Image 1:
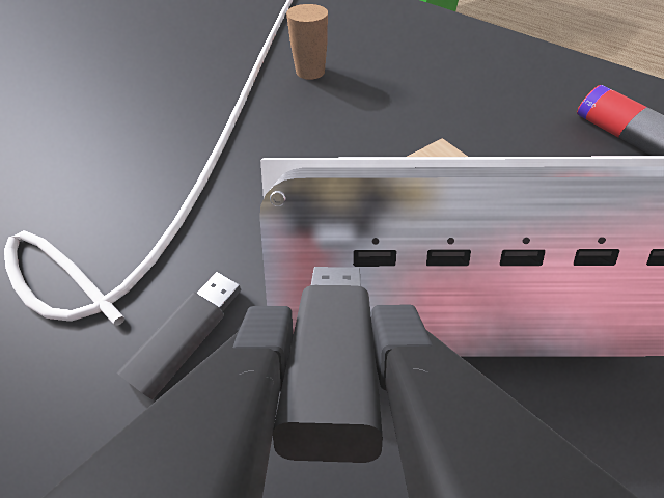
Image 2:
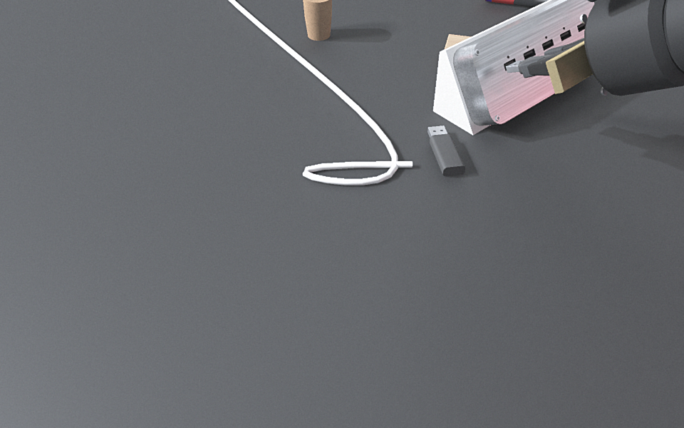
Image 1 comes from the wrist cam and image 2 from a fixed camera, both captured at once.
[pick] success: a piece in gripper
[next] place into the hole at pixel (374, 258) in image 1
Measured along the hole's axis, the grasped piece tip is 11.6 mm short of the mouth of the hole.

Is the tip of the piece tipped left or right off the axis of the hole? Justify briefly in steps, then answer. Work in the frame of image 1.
Tip at [336, 274]
30 mm back along its center line: [332, 351]
If it were straight, that would be at [338, 342]
The difference has a component of 8.0 px left
At about 5.34 px/mm, that's 8.0 / 5.34 = 1.5 mm
Its tail end leans asin(1.5 / 30) = 3° that way, so its tip points right
Final answer: Right
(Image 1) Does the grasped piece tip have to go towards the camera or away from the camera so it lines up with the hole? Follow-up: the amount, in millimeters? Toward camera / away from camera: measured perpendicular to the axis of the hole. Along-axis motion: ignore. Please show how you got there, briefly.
Image 1: tip at [336, 274], hole at [374, 258]
Image 2: tip at [512, 66], hole at [510, 64]
Let g be the gap along the axis, d the offset away from image 1's camera, and s the offset to the right in image 1
s ≈ -11.1 mm
In image 1 it looks 1.3 mm out along the axis: 0.4 g + 0.91 d + 0.12 s = 1.3
In image 2 it looks 1.1 mm out along the axis: 0.74 g + 0.24 d + 0.63 s = 1.1
Solving: g = 11.7 mm, d = -2.2 mm
Final answer: Away, 2.2 mm
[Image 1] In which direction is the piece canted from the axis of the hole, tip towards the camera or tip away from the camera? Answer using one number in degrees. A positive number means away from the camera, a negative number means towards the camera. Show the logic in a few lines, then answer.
If it were straight, the piece would be seen about 25° from end-on
It's seen about 29° from end-on
Its tail end leans 29 - 25 = 4° away from the camera, so its tip points towards the camera
Final answer: -4
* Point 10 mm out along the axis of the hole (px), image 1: [378, 272]
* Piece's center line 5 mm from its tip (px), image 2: [517, 66]
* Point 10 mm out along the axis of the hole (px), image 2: [521, 62]
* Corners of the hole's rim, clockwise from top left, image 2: [503, 64], [514, 57], [517, 65], [505, 71]
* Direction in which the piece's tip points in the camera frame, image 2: [-0.52, -0.12, 0.84]
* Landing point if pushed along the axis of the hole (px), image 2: [499, 69]
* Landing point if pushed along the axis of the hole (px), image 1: [336, 257]
